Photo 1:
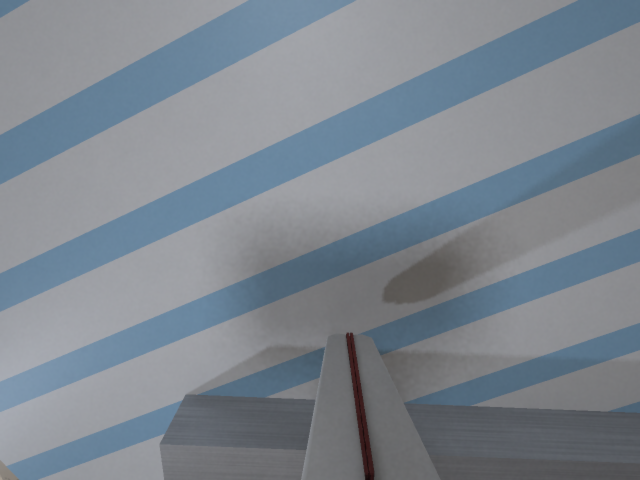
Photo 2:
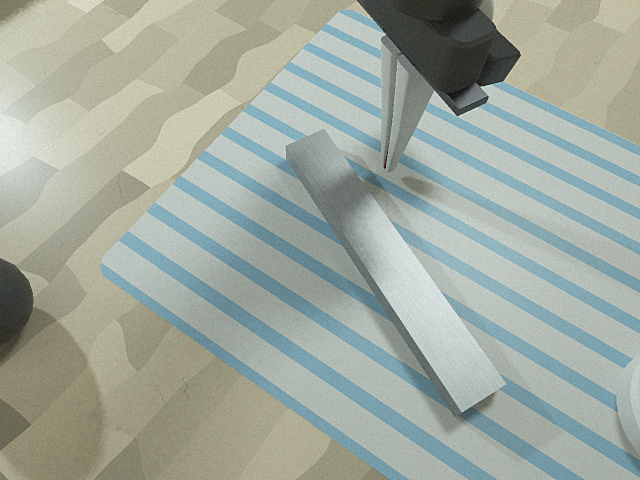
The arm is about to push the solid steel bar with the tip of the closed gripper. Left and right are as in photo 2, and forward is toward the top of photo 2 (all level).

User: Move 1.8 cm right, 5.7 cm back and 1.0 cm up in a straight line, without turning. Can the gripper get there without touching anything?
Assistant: Yes
